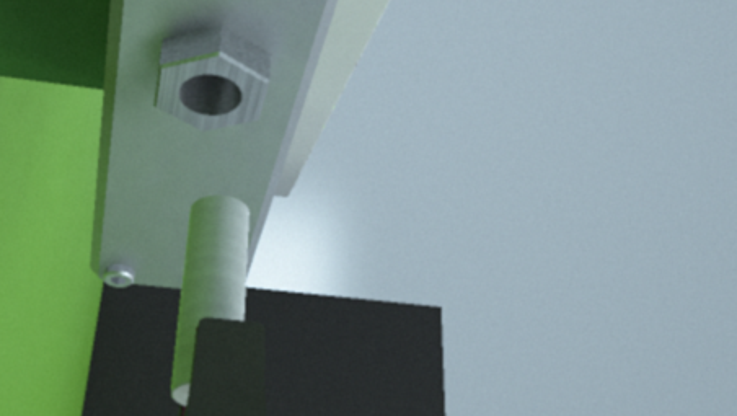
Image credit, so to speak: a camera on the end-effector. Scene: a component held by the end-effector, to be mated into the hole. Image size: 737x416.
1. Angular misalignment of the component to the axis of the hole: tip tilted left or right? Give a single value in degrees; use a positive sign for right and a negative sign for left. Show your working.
Tip at (219, 212)
10 mm back along its center line: (213, 285)
If it were straight, that would be at (213, 285)
The difference has a component of 0.0 px right
At about 8.63 px/mm, that's 0.0 / 8.63 = 0.0 mm
Its tail end leans asin(0.0 / 10) = 0° that way
So: 0
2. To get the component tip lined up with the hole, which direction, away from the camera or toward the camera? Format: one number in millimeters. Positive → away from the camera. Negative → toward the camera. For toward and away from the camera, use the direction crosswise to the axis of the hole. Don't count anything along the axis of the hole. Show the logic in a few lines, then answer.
Tip at (219, 212), hole at (210, 95)
Gap along the axis ≈ 14.9 mm
Pushed straight in, it lands at (226, 118)
Its miss has a component of 21.4 px away from the camera
Scale that way ≈ 4.78 px/mm
Offset = 21.4 / 4.78 = 4.5 mm
So: -4.5
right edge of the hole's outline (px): (242, 97)
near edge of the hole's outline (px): (212, 74)
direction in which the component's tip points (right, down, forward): [0.00, -0.71, 0.70]
